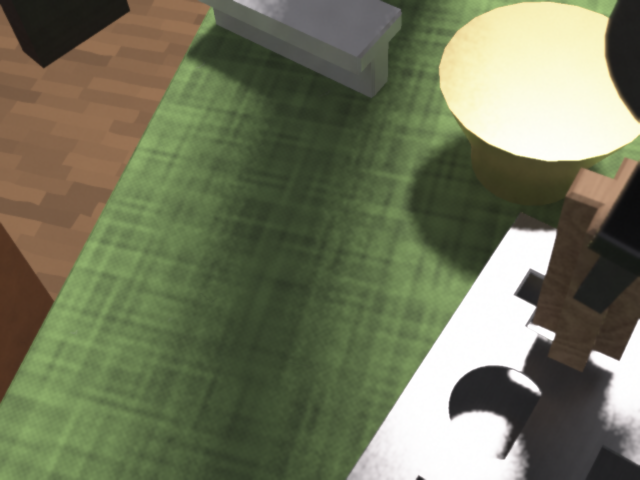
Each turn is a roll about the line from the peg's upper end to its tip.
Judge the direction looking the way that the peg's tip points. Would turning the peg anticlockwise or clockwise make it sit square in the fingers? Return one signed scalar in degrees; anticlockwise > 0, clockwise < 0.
-3.3

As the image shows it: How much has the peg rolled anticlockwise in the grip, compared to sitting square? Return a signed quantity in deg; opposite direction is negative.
+3.3

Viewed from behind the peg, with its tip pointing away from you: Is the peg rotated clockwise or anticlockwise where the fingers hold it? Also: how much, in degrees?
3.3° anticlockwise
